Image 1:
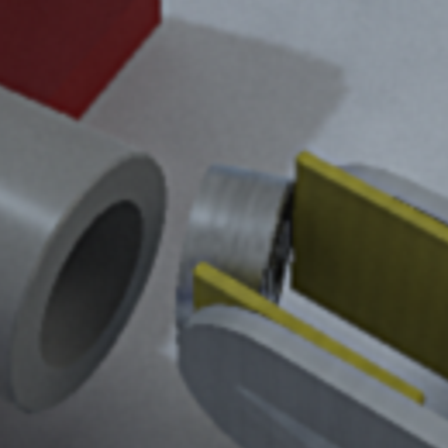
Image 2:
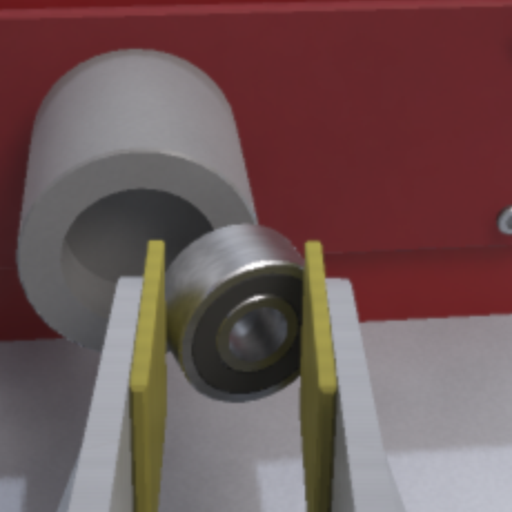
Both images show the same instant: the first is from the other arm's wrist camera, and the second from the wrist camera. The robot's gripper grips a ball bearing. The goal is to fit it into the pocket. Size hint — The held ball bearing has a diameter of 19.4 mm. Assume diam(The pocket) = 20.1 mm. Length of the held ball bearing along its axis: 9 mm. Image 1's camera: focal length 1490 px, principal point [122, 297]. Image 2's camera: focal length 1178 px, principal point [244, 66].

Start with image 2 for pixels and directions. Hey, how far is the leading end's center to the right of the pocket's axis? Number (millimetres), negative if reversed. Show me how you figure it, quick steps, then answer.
Leading end at [230, 293], pocket at [140, 258]
Gap along the axis ≈ 6.7 mm
Pushed straight in, it lands at [225, 264]
Its miss has a component of 83.8 px to the right
Scale that way ≈ 7.87 px/mm
Offset = 83.8 / 7.87 = 10.6 mm
Answer: 10.6
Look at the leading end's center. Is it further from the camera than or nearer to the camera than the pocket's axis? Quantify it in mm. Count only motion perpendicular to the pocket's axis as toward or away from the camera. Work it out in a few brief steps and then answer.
Image 2: leading end at [230, 293], pocket at [140, 258]
Image 1: leading end at [198, 249], pocket at [93, 285]
Let g be the gap along the axis, d the offset away from image 2's camera, and s the offset to the right in image 2
s ≈ 10.6 mm
In image 2 it looks 5.0 mm out along the axis: 0.53 g + 0.84 d - 0.06 s = 5.0
In image 1 it looks 8.6 mm out along the axis: 0.93 g + 0.34 d + 0.15 s = 8.6
Solving: g = 6.6 mm, d = 2.5 mm
Answer: 2.5 mm further
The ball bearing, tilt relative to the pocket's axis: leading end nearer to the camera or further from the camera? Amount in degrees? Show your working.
Leading end at [230, 293]
10 mm back along its center line: [261, 340]
If it were straight, that would be at [238, 343]
The difference has a component of 1.7 px further from the camera
At about 7.14 px/mm, that's 1.7 / 7.14 = 0.2 mm
Its back end leans asin(0.2 / 10) = 1° that way, so its leading end points nearer to the camera
Answer: 1° nearer
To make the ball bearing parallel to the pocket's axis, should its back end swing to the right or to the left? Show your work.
Leading end at [230, 293]
10 mm back along its center line: [261, 340]
If it were straight, that would be at [238, 343]
The difference has a component of 23.6 px to the right
At about 8.66 px/mm, that's 23.6 / 8.66 = 2.7 mm
Its back end leans asin(2.7 / 10) = 16° that way, so its leading end points to the left
Answer: left
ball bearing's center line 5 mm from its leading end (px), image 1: [242, 258]
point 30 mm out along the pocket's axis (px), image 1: [341, 407]
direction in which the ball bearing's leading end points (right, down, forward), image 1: [-0.95, -0.20, 0.22]
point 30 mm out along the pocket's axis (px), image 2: [147, 414]
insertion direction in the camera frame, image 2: [-0.11, -0.39, 0.91]
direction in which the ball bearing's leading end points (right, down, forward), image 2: [-0.37, -0.37, 0.85]
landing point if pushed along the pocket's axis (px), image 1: [147, 224]
